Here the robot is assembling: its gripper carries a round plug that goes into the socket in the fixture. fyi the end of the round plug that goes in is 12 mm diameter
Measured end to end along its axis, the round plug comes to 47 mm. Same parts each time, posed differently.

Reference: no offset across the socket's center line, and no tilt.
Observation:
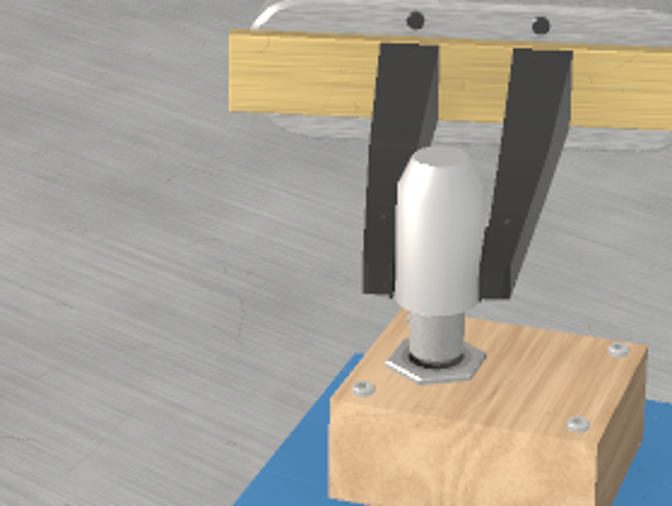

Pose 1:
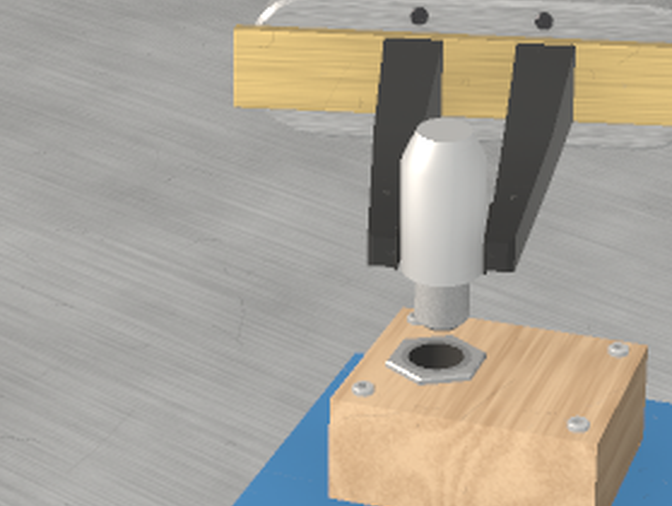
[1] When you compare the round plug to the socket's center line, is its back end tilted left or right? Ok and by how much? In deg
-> 0 deg

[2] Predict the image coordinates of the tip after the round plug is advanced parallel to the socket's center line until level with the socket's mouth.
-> [441, 347]

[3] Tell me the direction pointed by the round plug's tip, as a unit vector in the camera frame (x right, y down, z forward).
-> [-0.04, 0.94, 0.35]

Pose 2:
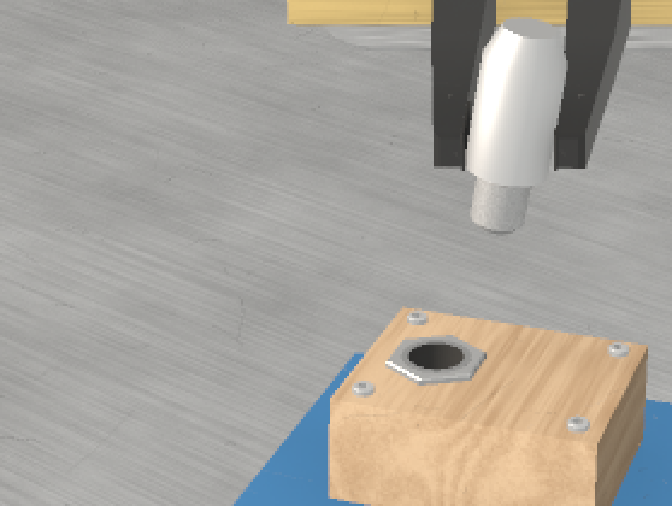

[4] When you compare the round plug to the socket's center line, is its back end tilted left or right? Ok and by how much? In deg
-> right, 7 deg

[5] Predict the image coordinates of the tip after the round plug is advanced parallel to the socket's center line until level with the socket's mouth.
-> [492, 343]

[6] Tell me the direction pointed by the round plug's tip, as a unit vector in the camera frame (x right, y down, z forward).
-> [-0.17, 0.94, 0.30]

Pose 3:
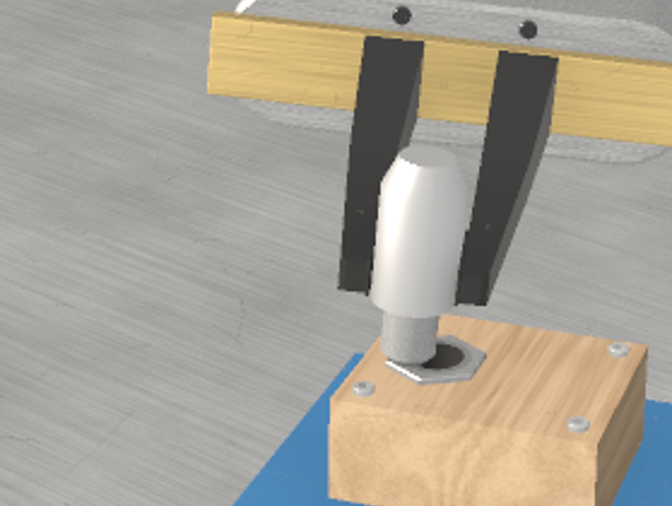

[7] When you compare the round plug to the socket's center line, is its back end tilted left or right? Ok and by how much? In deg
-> right, 4 deg

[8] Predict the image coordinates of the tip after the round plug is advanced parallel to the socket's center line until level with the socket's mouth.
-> [407, 367]

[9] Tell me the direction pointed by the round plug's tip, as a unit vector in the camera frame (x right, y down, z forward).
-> [-0.11, 0.96, 0.27]

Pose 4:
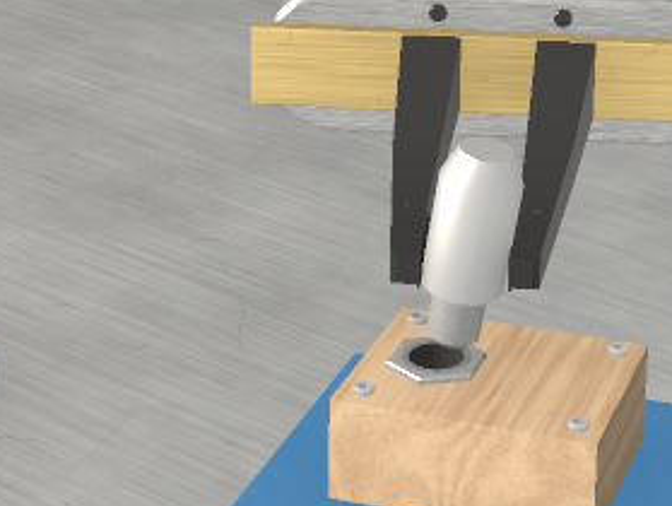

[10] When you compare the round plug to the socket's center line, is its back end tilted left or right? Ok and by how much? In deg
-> right, 8 deg

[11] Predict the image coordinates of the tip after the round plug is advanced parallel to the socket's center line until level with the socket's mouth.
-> [451, 348]

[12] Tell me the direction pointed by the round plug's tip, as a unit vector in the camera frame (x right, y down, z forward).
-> [-0.18, 0.93, 0.33]

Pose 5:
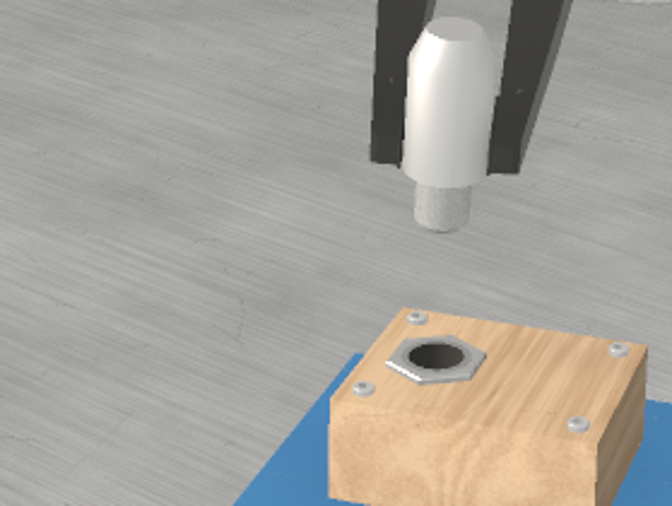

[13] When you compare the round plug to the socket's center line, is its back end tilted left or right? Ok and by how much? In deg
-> right, 2 deg

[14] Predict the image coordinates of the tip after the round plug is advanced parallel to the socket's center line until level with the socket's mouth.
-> [438, 348]

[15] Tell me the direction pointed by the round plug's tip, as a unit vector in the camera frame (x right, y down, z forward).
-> [-0.08, 0.92, 0.38]

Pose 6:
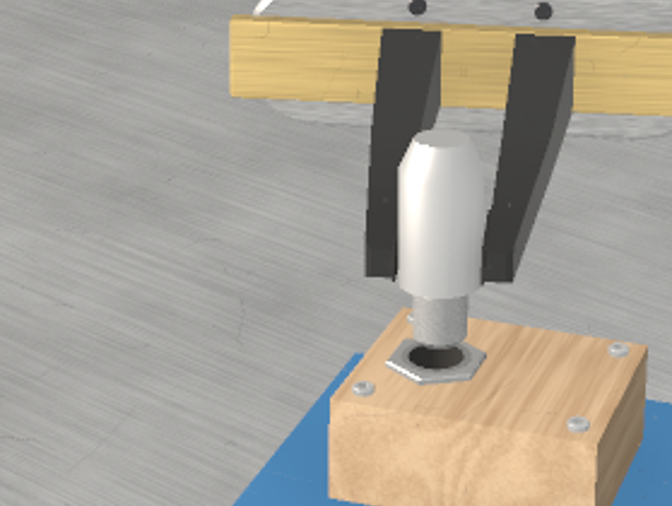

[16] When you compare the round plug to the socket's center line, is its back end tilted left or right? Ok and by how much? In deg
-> left, 1 deg

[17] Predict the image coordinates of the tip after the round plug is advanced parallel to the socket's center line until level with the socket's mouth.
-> [439, 359]

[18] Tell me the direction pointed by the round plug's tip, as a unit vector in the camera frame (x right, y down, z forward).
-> [-0.03, 0.97, 0.24]

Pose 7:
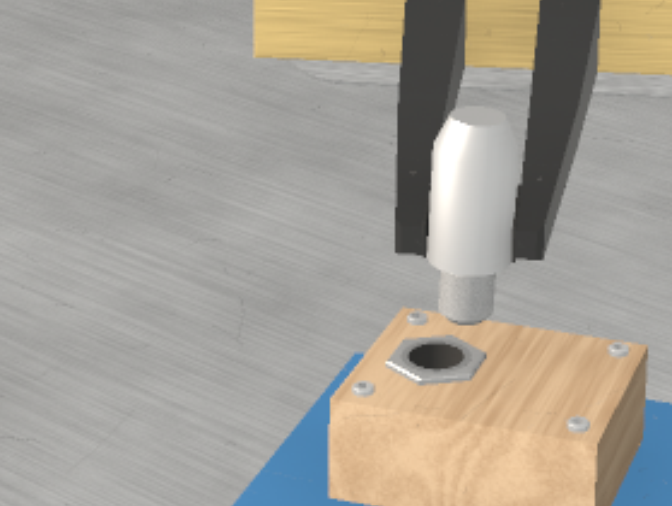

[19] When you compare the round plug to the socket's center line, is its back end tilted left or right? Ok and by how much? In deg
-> right, 2 deg

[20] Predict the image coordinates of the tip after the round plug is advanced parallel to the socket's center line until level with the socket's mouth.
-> [464, 357]

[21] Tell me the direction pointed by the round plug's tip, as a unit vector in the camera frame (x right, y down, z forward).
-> [-0.07, 0.96, 0.27]
